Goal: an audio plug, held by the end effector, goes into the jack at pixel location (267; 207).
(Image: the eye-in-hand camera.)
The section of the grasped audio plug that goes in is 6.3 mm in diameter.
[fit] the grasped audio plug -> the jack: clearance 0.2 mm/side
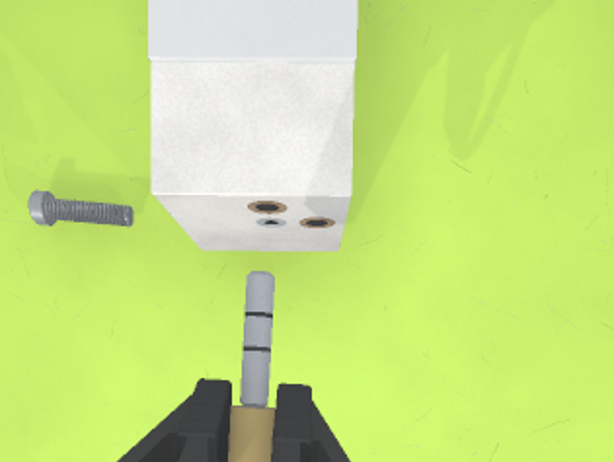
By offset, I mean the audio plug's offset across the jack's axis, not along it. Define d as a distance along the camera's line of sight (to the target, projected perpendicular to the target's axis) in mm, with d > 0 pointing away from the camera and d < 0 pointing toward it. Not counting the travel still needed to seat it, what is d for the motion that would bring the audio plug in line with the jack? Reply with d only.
30.7
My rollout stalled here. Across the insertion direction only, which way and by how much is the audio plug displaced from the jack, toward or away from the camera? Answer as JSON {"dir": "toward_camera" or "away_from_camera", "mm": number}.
{"dir": "toward_camera", "mm": 30.7}
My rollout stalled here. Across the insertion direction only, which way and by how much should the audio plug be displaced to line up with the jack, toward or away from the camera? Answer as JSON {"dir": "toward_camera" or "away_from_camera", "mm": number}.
{"dir": "away_from_camera", "mm": 30.7}
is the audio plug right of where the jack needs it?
no
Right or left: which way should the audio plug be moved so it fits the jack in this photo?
right
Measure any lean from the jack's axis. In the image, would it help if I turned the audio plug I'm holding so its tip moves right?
No
